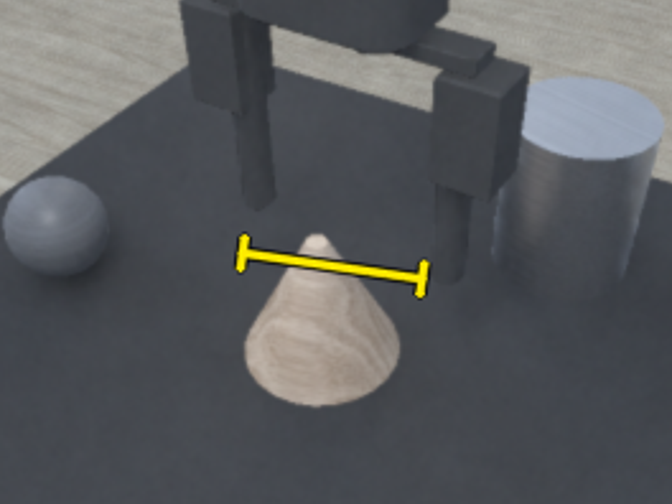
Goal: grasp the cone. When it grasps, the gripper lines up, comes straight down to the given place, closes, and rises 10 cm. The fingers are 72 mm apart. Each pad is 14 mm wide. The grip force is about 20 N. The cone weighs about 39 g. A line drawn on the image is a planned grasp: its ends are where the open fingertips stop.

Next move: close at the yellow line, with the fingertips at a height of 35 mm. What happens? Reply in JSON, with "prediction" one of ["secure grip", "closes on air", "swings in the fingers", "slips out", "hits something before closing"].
{"prediction": "slips out"}
